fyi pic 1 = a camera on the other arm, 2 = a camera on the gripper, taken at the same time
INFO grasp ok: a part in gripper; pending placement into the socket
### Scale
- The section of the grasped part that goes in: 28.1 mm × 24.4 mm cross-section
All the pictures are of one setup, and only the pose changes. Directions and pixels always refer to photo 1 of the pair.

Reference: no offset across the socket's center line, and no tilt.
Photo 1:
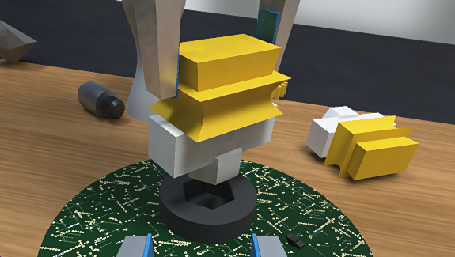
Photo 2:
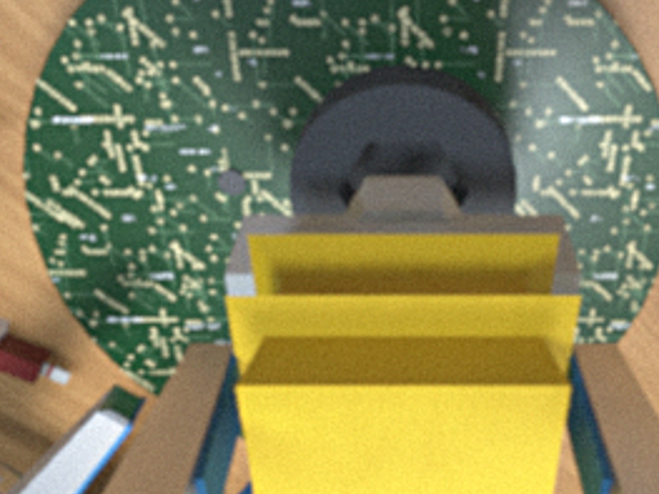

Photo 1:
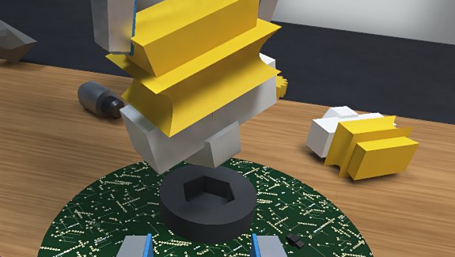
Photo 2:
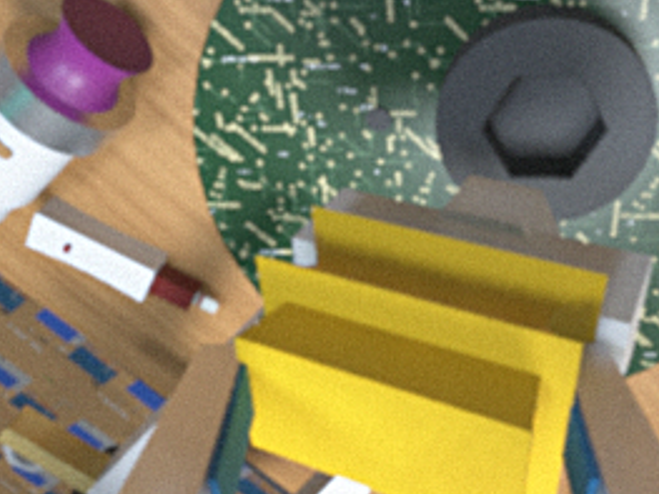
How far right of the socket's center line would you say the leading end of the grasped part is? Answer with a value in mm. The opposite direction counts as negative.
-1.0

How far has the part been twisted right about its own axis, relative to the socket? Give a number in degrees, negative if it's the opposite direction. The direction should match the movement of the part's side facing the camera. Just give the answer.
-2.4

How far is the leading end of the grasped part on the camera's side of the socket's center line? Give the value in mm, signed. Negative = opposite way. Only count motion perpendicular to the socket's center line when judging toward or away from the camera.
11.8

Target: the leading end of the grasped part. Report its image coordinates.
[210, 146]

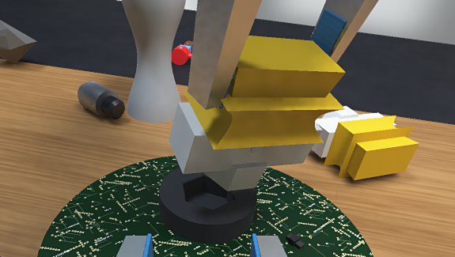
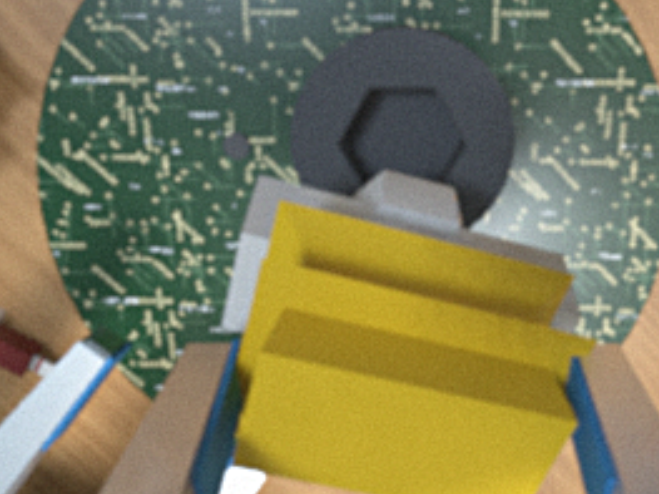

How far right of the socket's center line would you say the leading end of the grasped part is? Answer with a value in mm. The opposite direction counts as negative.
9.5

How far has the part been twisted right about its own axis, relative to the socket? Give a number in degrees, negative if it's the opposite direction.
-16.6

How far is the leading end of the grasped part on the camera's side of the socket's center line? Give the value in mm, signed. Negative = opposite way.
8.7

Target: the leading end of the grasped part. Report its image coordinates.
[230, 170]

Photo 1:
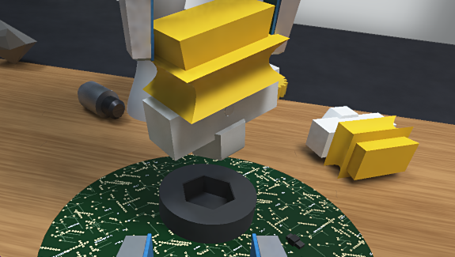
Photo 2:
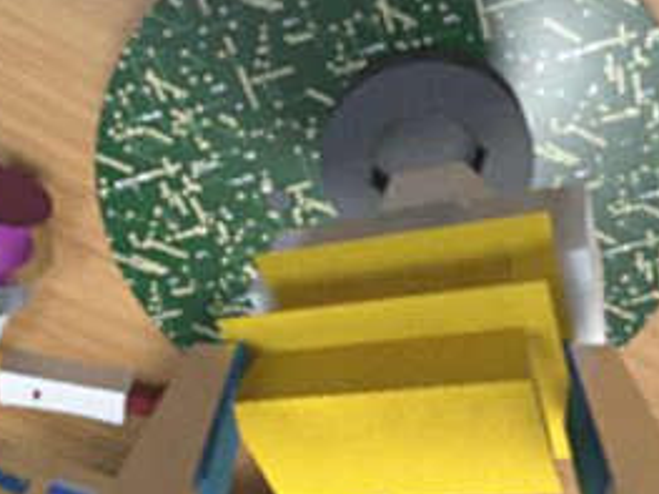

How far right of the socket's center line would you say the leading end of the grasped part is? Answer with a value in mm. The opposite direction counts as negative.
1.3

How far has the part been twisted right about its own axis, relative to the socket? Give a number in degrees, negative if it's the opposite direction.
-0.3

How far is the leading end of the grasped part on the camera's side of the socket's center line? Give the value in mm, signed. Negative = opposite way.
-3.3

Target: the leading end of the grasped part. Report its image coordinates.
[216, 142]

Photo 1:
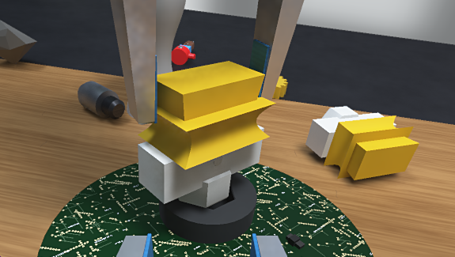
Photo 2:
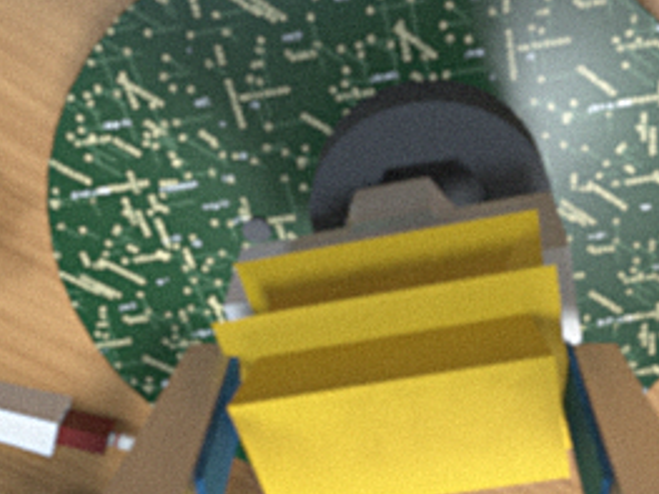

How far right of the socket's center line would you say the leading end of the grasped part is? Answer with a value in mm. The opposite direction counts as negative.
-3.6

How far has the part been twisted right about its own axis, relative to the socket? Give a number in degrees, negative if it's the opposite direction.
1.3

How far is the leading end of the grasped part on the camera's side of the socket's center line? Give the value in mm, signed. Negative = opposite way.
4.8

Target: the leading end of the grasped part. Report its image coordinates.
[201, 191]
